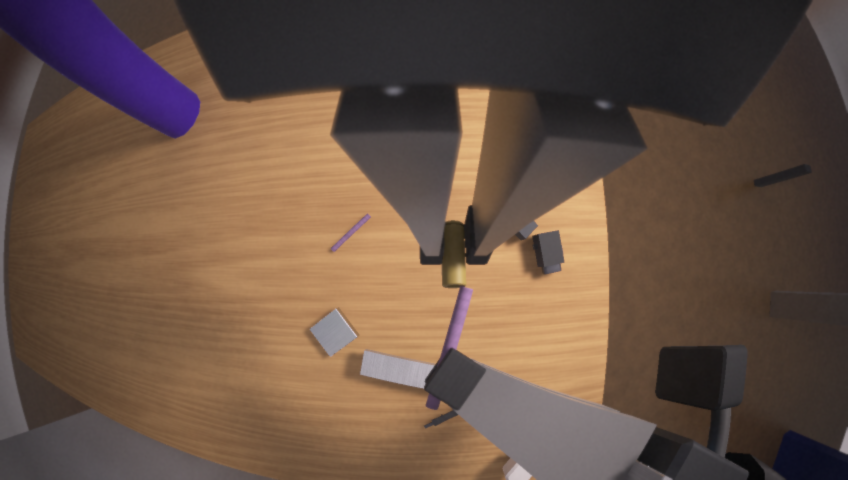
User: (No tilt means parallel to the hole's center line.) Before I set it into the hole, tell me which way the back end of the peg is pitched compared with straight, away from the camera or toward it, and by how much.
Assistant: Away from the camera by 9°
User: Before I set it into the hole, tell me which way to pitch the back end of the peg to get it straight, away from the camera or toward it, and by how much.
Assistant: Toward the camera by 9°
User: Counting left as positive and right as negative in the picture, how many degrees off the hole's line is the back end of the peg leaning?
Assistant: 17°
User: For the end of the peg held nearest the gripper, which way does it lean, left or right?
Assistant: left
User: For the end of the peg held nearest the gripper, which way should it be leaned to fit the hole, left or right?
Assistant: right
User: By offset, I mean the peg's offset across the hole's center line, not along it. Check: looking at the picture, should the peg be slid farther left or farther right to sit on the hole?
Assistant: Farther left
